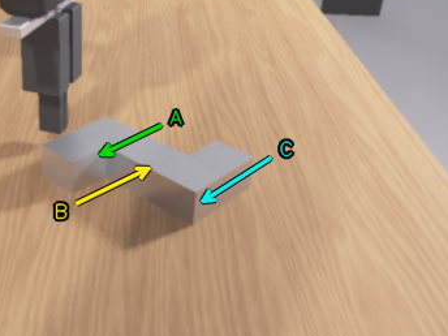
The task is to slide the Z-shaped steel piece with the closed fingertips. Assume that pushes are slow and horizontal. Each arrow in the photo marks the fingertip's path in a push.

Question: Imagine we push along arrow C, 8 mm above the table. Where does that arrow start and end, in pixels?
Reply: From (270, 158) to (203, 201)

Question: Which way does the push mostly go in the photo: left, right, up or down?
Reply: left

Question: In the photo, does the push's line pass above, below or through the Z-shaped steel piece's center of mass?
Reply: Below it

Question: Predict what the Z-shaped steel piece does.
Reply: It slides, and turns clockwise by about 35° (seen from above).
